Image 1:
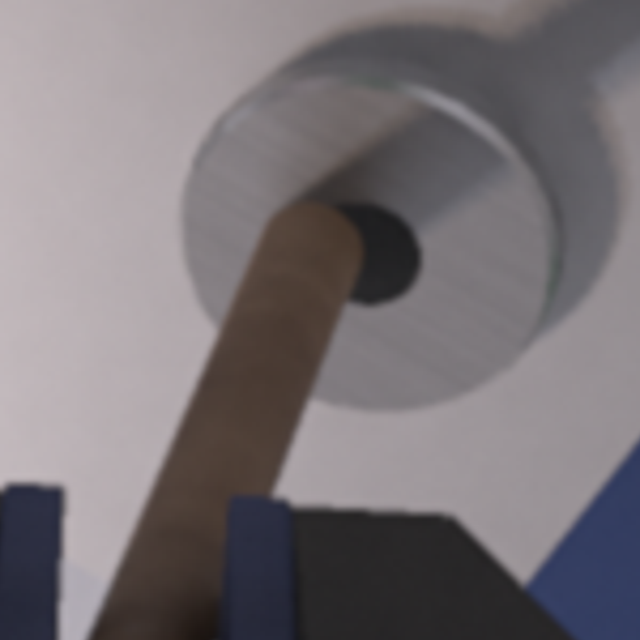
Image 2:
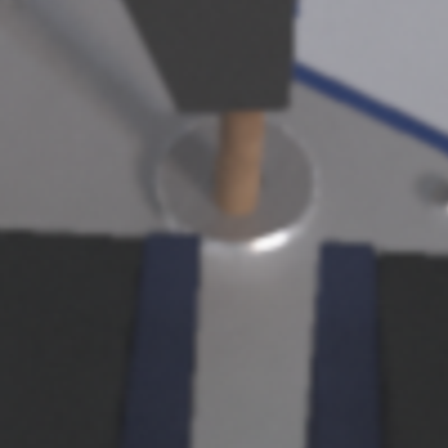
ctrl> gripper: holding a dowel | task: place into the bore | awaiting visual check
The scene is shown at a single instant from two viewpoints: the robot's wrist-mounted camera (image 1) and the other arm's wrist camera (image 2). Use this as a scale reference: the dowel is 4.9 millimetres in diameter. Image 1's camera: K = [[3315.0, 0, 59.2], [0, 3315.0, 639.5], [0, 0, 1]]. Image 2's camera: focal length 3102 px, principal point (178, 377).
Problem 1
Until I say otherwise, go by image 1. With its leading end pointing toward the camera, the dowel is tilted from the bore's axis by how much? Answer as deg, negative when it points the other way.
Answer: 0
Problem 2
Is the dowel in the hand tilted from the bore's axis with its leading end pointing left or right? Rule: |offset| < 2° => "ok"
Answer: ok
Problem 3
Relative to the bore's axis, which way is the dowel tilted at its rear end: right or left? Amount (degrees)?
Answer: 0°
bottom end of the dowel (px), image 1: (310, 248)
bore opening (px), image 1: (363, 254)
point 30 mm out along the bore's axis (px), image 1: (222, 627)
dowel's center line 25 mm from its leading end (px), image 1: (189, 549)
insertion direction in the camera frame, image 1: [0.26, -0.59, 0.77]
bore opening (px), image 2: (237, 179)
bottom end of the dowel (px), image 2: (235, 197)
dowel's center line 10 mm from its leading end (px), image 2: (239, 146)
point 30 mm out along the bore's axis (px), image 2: (249, 16)
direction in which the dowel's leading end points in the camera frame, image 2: [-0.03, 0.50, 0.86]
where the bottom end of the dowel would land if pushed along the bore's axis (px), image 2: (235, 197)
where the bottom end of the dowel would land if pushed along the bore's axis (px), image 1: (311, 247)
